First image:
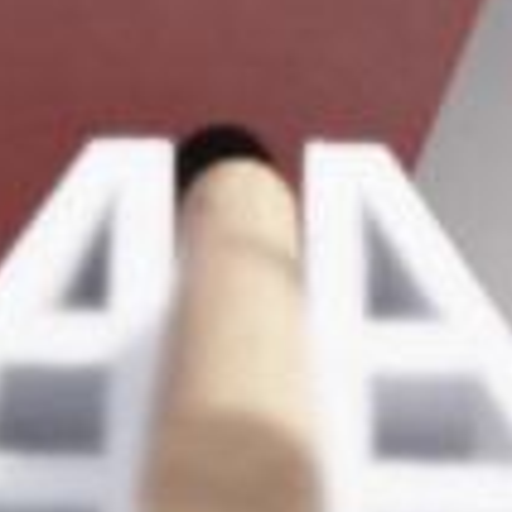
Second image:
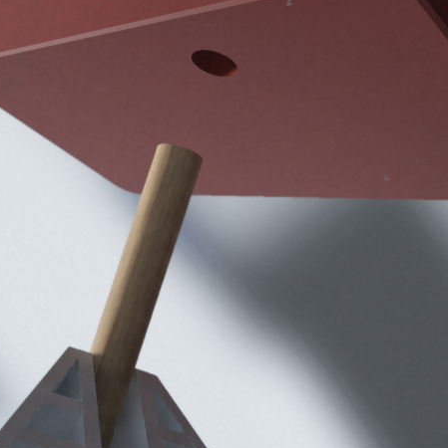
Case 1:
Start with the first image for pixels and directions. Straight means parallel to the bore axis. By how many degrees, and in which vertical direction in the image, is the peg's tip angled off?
4° down

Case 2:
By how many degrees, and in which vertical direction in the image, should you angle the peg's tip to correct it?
4° up

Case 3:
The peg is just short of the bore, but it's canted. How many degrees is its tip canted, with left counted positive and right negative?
-4°

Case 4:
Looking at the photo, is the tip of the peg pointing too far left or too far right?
It's pointing too far right.
